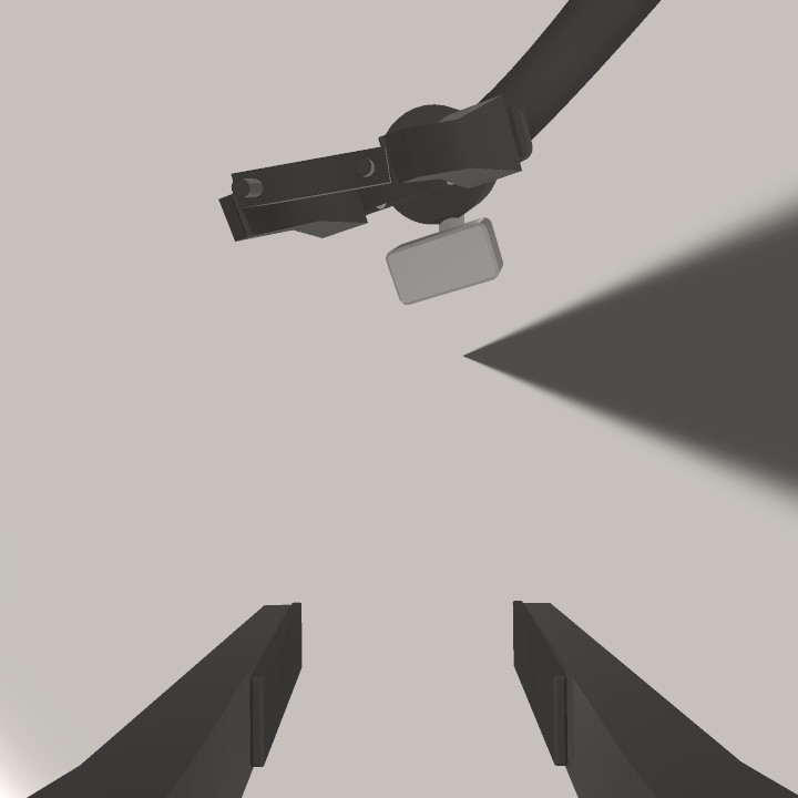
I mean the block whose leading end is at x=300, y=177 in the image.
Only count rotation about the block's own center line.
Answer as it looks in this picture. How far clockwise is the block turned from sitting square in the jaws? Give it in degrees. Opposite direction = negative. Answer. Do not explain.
9
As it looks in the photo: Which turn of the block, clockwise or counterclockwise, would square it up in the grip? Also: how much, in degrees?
9 degrees counterclockwise
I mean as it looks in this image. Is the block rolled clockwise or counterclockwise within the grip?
Clockwise
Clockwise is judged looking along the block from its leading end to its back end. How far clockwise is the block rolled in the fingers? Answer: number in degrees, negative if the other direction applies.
9
